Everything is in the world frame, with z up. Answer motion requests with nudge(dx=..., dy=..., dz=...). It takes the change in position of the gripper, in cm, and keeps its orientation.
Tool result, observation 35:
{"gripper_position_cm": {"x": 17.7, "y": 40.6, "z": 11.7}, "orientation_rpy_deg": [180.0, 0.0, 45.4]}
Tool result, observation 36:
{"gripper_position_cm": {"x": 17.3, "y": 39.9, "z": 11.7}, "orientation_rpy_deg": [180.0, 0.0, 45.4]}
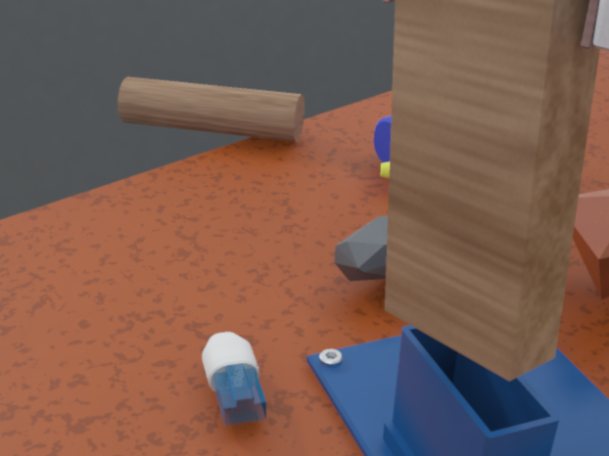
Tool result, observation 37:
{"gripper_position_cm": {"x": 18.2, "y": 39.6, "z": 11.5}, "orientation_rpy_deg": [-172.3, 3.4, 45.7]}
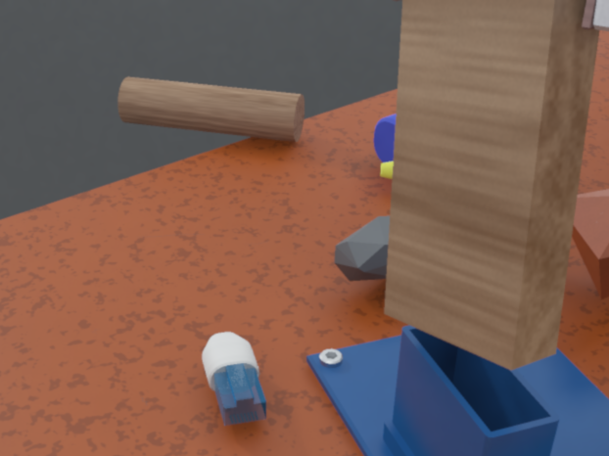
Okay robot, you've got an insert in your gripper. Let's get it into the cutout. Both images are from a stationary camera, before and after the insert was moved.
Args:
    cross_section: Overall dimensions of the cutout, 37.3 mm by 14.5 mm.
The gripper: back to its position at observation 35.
nudge(dx=-0.5, dy=1.0, dz=0.2)
